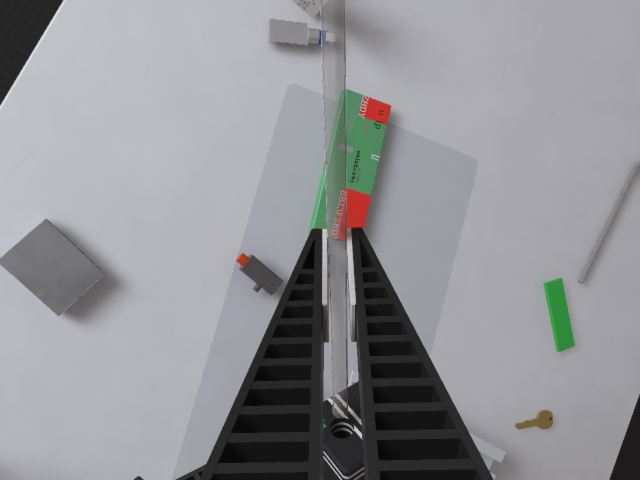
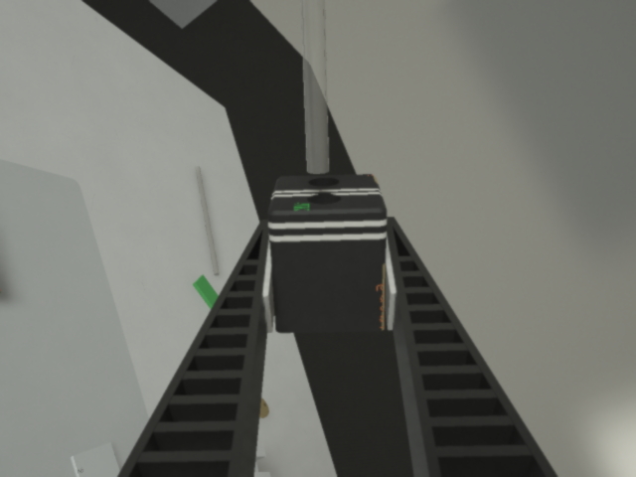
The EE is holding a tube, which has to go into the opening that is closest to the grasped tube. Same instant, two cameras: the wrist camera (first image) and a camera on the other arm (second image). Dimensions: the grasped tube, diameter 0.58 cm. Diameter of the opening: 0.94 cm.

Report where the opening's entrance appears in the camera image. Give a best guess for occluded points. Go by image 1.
(341, 427)
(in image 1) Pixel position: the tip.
(340, 411)
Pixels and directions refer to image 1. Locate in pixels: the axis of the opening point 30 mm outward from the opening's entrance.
(340, 374)
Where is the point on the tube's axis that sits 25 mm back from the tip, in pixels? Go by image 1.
(339, 366)
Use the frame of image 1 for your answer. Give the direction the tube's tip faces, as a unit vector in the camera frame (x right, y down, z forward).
[0.03, 0.81, 0.58]
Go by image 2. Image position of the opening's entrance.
(324, 198)
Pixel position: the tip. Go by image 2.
(318, 171)
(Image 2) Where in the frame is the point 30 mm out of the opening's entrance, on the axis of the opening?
(321, 84)
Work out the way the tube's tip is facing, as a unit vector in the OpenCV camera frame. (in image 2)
[0.03, 0.93, 0.37]
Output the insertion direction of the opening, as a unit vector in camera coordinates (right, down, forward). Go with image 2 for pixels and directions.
[0.03, 0.93, 0.37]
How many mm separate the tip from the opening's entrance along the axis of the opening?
7.6 mm
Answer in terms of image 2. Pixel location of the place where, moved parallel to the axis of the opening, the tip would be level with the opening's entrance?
(318, 198)
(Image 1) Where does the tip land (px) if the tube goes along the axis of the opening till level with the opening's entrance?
(340, 424)
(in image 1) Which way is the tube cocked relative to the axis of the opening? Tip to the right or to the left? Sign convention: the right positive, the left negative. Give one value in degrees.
0
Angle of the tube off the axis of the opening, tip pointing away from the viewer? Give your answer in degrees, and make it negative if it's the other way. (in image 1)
0
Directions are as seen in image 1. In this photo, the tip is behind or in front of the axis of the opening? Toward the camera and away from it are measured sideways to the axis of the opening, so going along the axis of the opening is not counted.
Behind
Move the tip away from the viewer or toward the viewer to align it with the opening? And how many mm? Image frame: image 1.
1.5 mm toward
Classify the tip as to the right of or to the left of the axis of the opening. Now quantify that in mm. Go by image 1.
0.4 mm left
